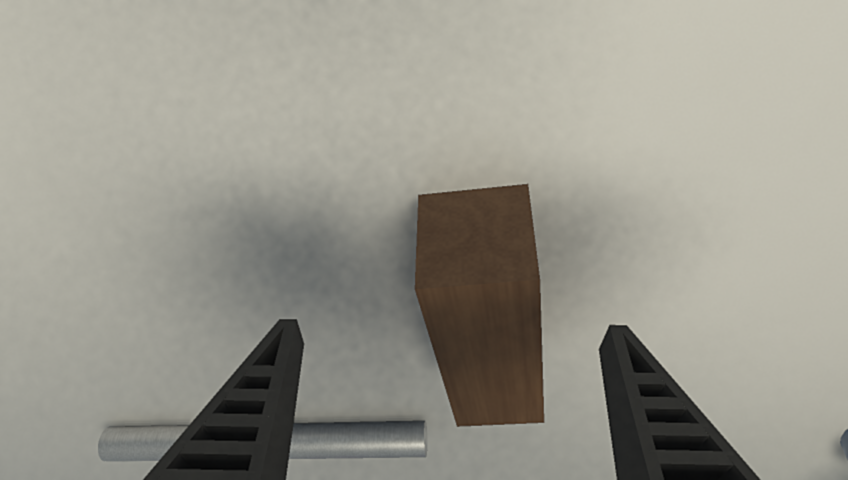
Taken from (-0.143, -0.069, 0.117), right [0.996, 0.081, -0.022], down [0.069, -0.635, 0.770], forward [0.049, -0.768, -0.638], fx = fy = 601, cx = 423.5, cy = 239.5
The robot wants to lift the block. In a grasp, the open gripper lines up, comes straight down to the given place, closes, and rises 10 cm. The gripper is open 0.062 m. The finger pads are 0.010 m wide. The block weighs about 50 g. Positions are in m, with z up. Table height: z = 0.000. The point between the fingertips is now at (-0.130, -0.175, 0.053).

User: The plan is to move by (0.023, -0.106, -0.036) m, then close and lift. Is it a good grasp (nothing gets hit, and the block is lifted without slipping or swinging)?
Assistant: No
